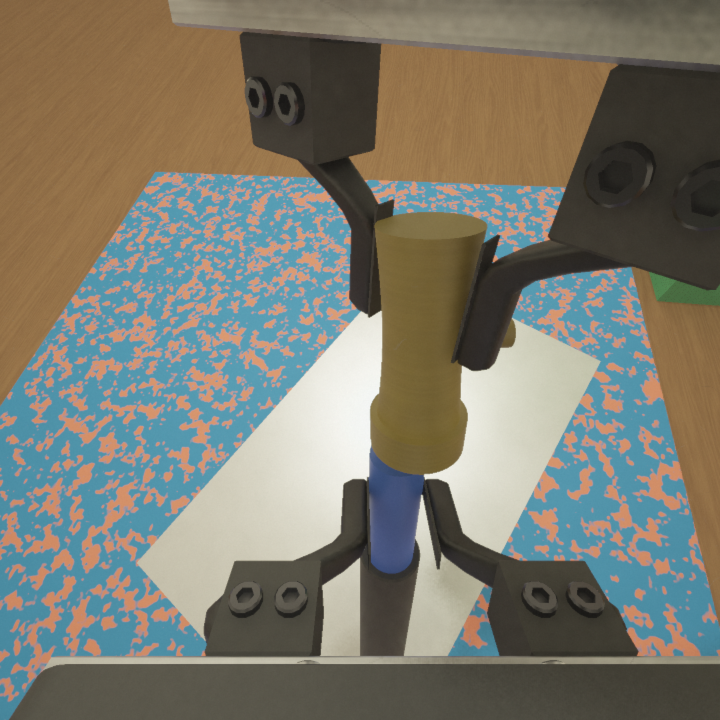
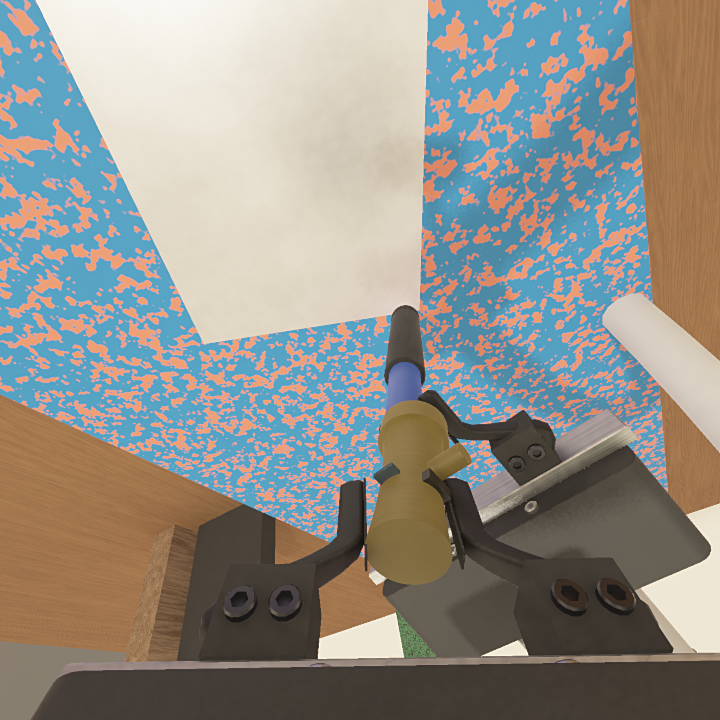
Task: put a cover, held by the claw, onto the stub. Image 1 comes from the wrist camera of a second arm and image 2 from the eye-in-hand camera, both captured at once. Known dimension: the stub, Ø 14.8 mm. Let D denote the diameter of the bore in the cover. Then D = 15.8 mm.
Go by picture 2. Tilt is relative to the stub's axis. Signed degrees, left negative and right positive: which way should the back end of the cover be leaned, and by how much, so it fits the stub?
+3°

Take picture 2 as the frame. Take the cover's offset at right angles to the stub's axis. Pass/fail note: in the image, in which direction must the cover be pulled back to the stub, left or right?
Left

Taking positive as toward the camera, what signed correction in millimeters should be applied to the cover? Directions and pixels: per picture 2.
-3 mm

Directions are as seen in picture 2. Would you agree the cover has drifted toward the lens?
Yes

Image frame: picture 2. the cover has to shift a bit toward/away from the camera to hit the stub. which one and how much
away, 3 mm
